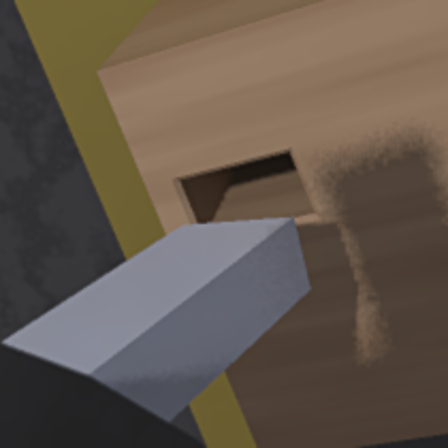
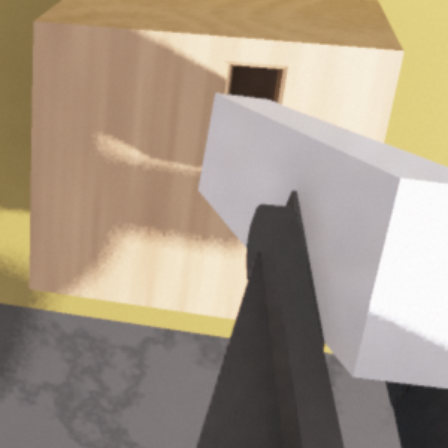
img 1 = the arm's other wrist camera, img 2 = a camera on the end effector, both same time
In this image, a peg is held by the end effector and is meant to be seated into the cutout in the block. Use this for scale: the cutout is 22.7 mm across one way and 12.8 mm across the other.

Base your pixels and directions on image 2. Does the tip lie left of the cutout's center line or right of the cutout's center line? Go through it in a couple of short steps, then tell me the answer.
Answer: Tip at (233, 145), cutout at (249, 114)
Gap along the axis ≈ 17.1 mm
Pushed straight in, it lands at (237, 123)
Its miss has a component of 10.3 px left
Scale that way ≈ 4.2 px/mm
Offset = 10.3 / 4.2 = 2.5 mm
Final answer: left

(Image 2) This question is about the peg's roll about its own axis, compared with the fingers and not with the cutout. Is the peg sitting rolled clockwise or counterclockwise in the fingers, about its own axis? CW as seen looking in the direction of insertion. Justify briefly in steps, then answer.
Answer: Across its tip, its midline runs from (224, 193) to (242, 96)
Square in the fingers, that would run from (226, 193) to (240, 96)
So it's rolled about 2° clockwise
Final answer: clockwise

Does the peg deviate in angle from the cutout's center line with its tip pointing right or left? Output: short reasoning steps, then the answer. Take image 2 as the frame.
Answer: Tip at (233, 145)
50 mm back along its center line: (291, 187)
If it were straight, that would be at (216, 237)
The difference has a component of 64.9 px right
At about 5.92 px/mm, that's 64.9 / 5.92 = 11.0 mm
Its tail end leans asin(11.0 / 50) = 13° that way, so its tip points left
Final answer: left

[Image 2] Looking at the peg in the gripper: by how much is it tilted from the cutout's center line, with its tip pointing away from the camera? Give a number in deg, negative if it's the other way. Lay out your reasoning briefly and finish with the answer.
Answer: Tip at (233, 145)
50 mm back along its center line: (291, 187)
If it were straight, that would be at (216, 237)
The difference has a component of 54.8 px towards the camera
At about 5.35 px/mm, that's 54.8 / 5.35 = 10.2 mm
Its tail end leans asin(10.2 / 50) = 12° that way, so its tip points away from the camera
Final answer: +12

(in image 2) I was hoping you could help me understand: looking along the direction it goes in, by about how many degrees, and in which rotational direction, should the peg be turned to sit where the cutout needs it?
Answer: 4° counterclockwise

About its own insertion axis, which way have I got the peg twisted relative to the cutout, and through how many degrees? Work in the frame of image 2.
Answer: Clockwise, through 4 degrees.

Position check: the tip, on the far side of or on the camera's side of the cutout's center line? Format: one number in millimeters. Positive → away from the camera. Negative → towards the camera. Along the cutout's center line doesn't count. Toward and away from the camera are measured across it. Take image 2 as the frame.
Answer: +2.6

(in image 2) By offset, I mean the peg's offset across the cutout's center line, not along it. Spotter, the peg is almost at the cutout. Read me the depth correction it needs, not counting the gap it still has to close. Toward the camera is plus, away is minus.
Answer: +2.6 mm
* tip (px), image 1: (244, 256)
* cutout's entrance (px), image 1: (245, 198)
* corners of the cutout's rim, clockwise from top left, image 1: (177, 182), (289, 153), (314, 215), (202, 242)
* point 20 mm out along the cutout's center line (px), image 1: (222, 255)
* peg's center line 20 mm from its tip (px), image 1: (186, 300)
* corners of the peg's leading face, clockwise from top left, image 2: (215, 93), (269, 100), (250, 196), (198, 190)
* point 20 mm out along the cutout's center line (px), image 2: (245, 140)
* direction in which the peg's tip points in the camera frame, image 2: [0.01, -0.28, 0.96]
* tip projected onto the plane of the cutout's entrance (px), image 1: (262, 207)

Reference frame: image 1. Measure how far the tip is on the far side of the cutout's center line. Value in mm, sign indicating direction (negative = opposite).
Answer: +0.3

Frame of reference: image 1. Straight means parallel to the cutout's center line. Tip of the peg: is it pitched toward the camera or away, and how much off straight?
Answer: Away, 2°

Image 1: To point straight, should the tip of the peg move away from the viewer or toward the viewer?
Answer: toward
